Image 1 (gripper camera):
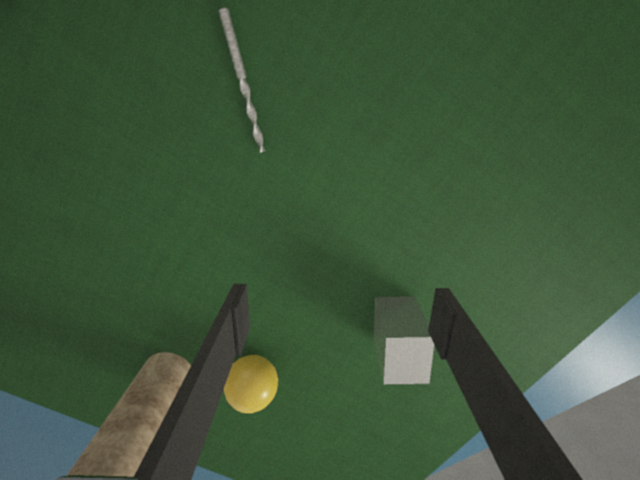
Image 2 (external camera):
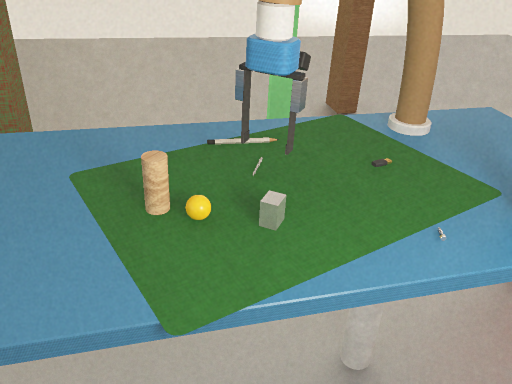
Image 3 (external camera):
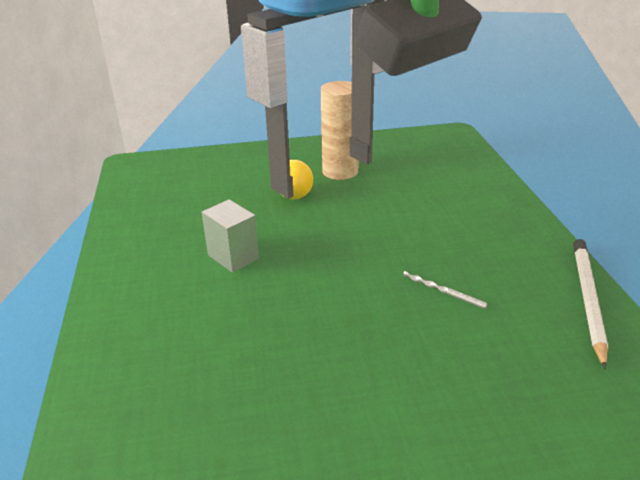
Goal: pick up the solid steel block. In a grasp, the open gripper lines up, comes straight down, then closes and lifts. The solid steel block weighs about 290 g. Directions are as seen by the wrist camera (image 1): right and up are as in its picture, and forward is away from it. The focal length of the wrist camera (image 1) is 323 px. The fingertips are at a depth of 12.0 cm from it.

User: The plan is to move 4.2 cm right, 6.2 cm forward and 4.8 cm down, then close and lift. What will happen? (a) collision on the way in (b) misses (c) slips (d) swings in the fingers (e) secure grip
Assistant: b

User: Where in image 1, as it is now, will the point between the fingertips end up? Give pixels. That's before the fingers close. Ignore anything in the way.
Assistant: (408, 370)

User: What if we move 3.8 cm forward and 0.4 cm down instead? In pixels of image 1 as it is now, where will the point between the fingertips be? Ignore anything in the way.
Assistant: (335, 298)

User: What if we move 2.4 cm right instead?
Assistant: (403, 307)

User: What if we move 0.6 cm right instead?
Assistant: (355, 307)

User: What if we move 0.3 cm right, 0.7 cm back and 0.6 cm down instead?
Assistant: (349, 330)

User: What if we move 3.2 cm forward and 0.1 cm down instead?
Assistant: (335, 296)

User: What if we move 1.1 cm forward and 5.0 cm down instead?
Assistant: (338, 424)

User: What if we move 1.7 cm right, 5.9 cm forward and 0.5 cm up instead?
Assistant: (363, 276)

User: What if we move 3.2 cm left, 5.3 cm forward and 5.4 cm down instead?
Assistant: (273, 388)
